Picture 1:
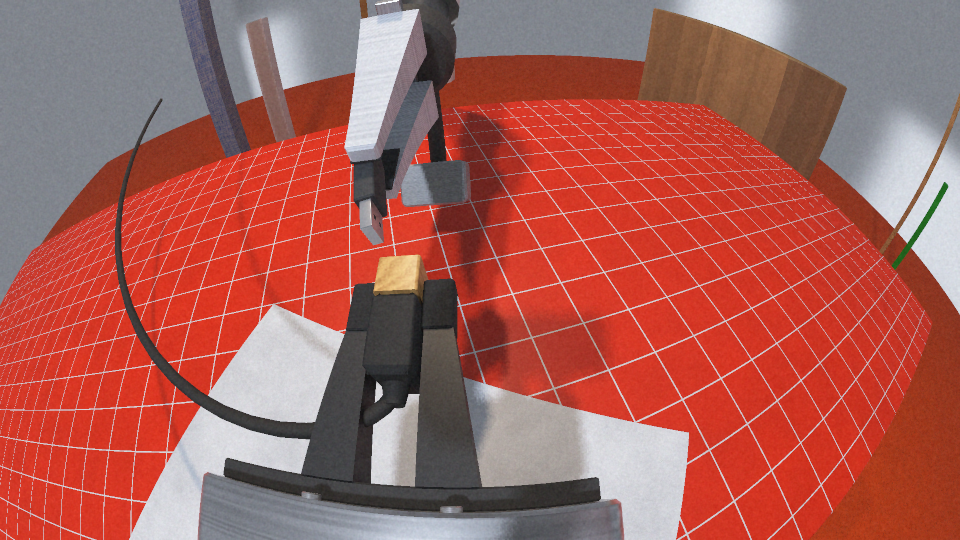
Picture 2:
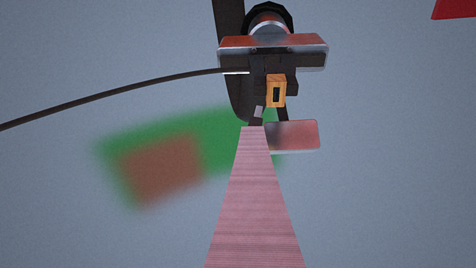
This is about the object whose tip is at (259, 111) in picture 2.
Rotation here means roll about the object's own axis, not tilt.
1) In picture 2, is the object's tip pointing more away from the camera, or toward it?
away
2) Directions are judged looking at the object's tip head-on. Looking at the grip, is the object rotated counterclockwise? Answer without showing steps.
yes
